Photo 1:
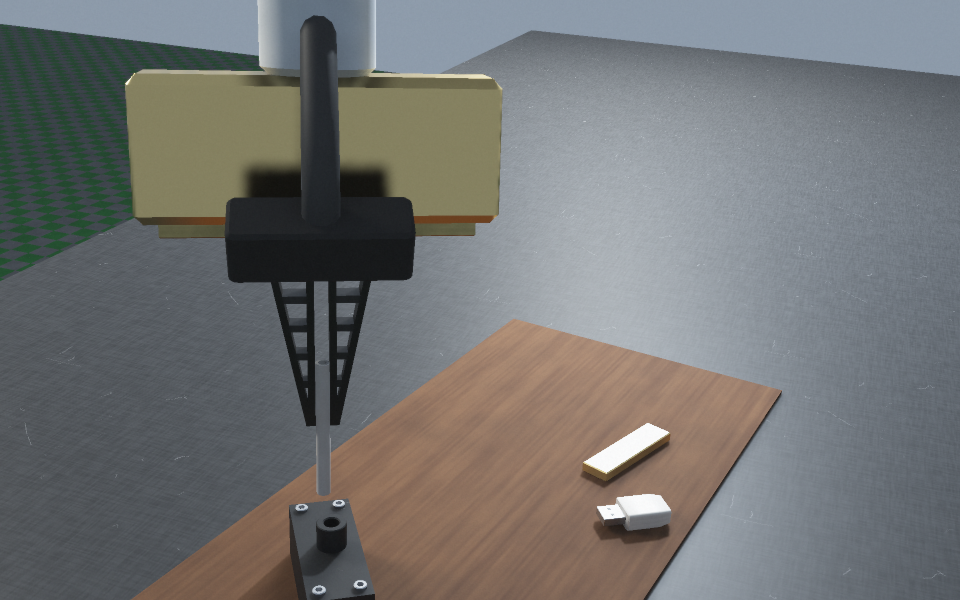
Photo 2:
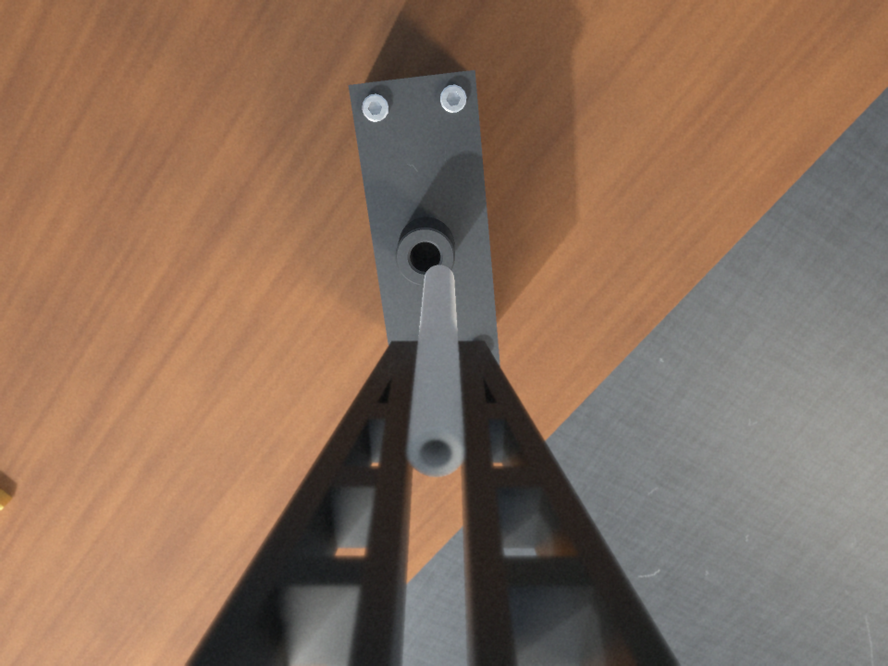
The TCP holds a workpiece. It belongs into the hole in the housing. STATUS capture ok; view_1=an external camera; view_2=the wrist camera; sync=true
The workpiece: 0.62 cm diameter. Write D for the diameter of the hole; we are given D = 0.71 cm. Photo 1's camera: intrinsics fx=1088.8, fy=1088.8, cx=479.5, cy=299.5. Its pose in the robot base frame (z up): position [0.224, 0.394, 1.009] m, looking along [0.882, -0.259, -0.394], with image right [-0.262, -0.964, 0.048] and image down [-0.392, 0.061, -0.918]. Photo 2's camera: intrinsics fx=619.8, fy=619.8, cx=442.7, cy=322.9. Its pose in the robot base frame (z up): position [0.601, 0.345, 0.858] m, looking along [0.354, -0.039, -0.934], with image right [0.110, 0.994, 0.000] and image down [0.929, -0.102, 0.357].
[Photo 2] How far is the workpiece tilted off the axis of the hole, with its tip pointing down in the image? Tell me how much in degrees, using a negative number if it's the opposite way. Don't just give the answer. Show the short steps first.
Tip at (439, 279)
50 mm back along its center line: (437, 391)
If it were straight, that would be at (437, 391)
The difference has a component of 0.0 px up in the image
At about 6.89 px/mm, that's 0.0 / 6.89 = 0.0 mm
Its back end leans asin(0.0 / 50) = 0° that way
Answer: 0
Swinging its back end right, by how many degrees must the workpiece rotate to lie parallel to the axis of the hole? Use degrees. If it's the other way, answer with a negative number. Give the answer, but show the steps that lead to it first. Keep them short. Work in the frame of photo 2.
Tip at (439, 279)
50 mm back along its center line: (437, 391)
If it were straight, that would be at (437, 391)
The difference has a component of 0.0 px left
At about 7.69 px/mm, that's 0.0 / 7.69 = 0.0 mm
Its back end leans asin(0.0 / 50) = 0° that way
Answer: 0
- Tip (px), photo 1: (323, 492)
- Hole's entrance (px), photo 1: (331, 522)
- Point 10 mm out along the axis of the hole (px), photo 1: (331, 503)
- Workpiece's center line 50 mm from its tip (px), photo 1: (322, 393)
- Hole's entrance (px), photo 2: (425, 257)
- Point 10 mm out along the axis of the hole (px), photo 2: (423, 269)
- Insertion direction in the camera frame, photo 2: [0.00, -0.36, 0.93]
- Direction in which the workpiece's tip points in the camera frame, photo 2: [0.00, -0.36, 0.93]
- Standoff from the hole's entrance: 16.0 mm
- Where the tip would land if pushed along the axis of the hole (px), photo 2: (439, 259)
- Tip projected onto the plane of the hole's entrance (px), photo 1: (324, 522)
